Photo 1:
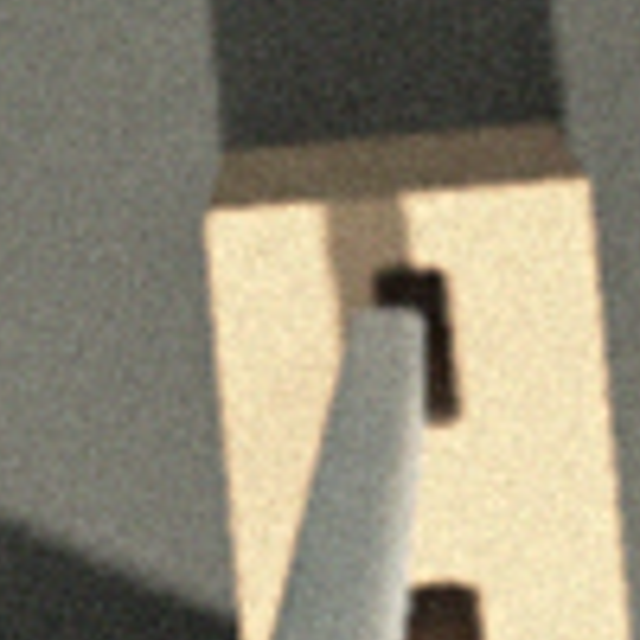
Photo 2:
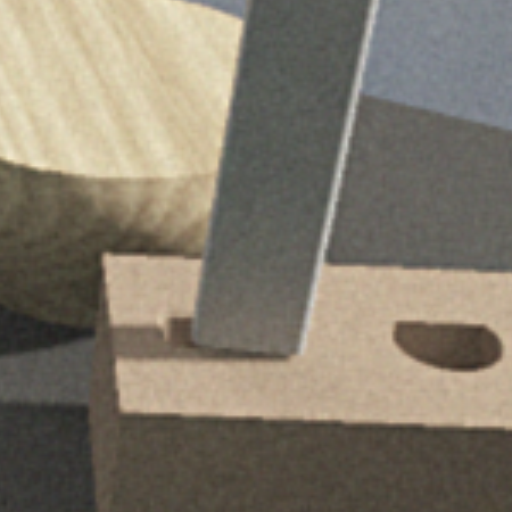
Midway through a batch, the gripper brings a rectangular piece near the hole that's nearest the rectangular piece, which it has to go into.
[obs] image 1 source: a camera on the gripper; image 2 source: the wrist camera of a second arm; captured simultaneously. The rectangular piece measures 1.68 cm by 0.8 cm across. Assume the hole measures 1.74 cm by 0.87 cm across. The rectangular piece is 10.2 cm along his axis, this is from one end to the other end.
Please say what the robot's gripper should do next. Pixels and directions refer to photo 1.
Tilt the rectangular piece's rear end 6° right, pivoting on its tip. Turn it 4° counterclockwise, as seen from its rear end. Move the rectangular piece 0.0038 m right and 0.0034 m toward the camera. Then guide it straight in.
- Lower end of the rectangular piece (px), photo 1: (387, 384)
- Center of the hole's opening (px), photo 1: (416, 344)
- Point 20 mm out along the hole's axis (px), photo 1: (426, 408)
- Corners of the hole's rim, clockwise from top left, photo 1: (371, 271), (447, 264), (461, 418), (384, 424)
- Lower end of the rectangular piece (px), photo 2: (247, 333)
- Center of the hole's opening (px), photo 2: (220, 329)
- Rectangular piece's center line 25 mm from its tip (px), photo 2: (273, 199)
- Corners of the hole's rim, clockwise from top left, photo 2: (161, 311), (272, 316), (280, 348), (166, 343)
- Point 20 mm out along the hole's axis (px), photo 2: (235, 216)
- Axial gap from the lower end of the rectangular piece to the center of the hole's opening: 0.0019 m
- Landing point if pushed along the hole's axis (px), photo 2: (246, 344)
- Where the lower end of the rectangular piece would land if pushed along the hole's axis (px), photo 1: (386, 378)
